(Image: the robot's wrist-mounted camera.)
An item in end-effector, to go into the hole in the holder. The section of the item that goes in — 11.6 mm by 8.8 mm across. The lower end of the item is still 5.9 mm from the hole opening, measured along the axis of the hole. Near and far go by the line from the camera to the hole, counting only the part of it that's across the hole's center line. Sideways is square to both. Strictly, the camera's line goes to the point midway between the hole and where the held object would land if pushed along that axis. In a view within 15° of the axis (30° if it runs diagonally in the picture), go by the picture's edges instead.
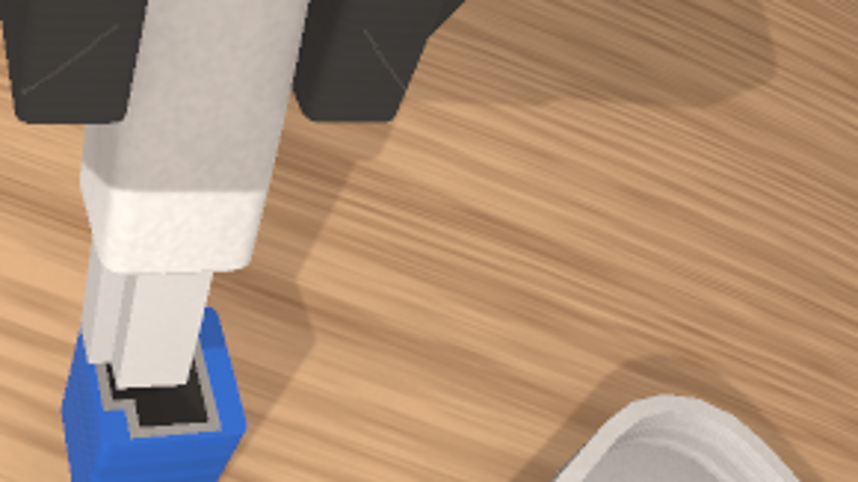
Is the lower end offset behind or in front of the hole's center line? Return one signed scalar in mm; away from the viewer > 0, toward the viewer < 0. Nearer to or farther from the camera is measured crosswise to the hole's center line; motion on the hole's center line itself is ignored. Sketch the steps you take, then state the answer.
Lower end at (139,343), hole at (163,372)
Gap along the axis ≈ 5.9 mm
Pushed straight in, it lands at (129,376)
Its miss has a component of 13.9 px toward the viewer
Scale that way ≈ 8.21 px/mm
Offset = 13.9 / 8.21 = 1.7 mm
Answer: -1.7
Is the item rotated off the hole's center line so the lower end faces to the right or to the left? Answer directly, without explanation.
Right
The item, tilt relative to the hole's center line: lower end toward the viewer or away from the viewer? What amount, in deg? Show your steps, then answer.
If it were straight, the item would be seen about 35° from end-on
It's seen about 45° from end-on
Its top leans 45 - 35 = 10° away from the viewer, so its lower end points toward the viewer
Answer: Toward, 10°
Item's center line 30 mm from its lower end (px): (186,73)
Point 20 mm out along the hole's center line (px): (207,250)
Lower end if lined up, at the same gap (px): (175,340)
